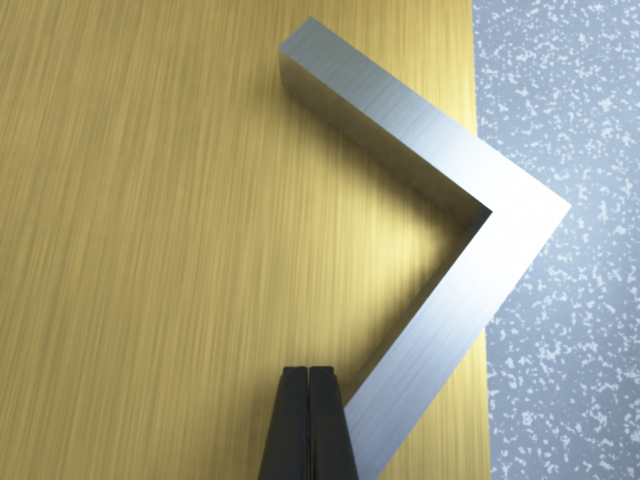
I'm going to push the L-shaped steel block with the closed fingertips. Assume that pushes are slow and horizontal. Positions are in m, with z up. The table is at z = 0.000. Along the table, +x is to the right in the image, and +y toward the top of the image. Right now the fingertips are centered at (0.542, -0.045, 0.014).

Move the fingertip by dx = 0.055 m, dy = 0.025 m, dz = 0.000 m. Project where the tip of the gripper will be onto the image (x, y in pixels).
(499, 284)

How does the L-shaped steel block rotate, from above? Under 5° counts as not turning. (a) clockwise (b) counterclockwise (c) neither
b

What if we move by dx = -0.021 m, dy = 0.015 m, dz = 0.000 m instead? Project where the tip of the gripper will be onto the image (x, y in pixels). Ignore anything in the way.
(233, 320)
